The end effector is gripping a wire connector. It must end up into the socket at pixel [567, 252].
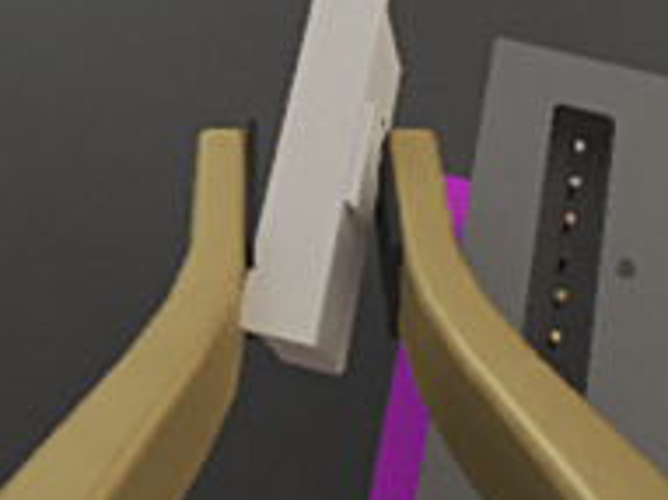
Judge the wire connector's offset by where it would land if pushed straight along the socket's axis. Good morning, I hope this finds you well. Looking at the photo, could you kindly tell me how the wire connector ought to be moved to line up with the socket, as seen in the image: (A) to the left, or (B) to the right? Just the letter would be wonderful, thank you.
B
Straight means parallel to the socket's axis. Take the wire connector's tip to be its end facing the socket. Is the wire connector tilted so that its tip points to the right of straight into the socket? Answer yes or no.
yes
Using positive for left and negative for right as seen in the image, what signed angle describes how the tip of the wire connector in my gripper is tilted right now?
-4.9°
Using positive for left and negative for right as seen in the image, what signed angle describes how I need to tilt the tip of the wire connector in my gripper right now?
4.9°
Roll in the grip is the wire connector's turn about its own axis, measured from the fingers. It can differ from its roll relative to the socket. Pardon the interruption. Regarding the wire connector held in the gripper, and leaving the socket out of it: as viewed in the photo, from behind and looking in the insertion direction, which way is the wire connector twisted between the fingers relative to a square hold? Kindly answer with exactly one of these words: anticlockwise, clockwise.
clockwise
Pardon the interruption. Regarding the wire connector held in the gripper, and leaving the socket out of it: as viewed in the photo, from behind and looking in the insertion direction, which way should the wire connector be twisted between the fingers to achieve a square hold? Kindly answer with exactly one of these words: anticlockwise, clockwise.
anticlockwise
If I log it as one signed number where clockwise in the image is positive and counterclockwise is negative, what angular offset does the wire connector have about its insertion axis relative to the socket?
-1.5°
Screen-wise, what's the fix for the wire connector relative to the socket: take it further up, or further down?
Take it further down on the screen.
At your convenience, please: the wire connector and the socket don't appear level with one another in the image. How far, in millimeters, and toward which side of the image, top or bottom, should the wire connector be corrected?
Toward the bottom, 3 mm
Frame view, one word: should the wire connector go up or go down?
down
